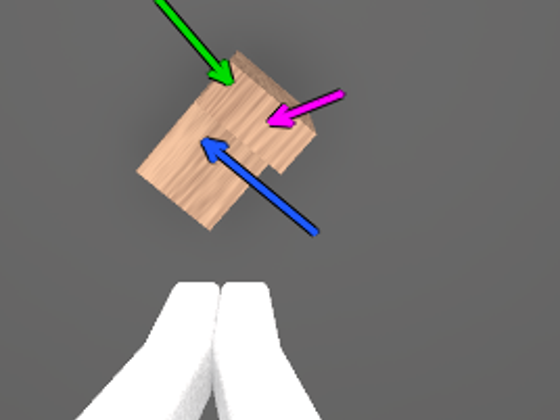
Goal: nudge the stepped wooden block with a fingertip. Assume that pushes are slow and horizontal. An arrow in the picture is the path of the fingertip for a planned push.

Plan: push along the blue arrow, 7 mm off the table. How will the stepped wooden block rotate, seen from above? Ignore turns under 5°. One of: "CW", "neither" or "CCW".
CW
